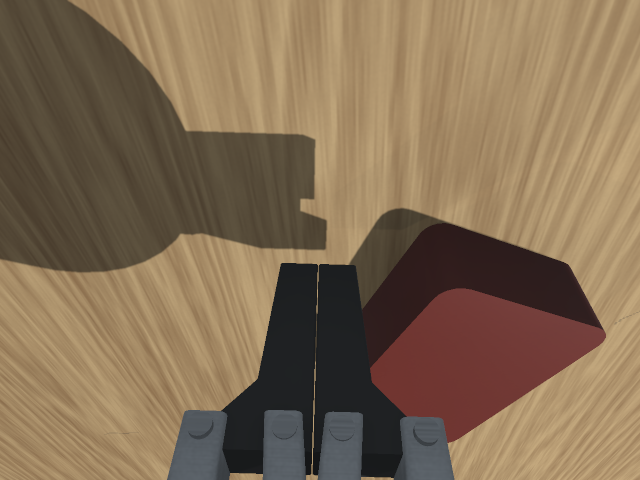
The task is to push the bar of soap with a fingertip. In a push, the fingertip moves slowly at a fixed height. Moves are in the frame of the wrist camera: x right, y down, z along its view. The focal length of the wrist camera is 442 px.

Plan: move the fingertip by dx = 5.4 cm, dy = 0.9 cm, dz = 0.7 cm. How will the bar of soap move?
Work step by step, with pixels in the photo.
The push goes from (317, 279) to (510, 310).
In the photo, it goes mostly right.
The center of mass is at (441, 350). Projected to the push's height, it's at (442, 356).
The push's line passes above the center of mass.
Pushing right, above the center of mass, turns it clockwise.
Answer: It slides, and turns clockwise by about 40° (seen from above).

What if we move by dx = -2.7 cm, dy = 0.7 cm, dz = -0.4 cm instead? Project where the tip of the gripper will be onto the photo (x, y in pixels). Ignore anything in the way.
(210, 309)

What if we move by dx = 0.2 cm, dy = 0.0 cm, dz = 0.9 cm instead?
(325, 276)

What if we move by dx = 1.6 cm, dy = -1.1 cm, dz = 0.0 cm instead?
(377, 237)
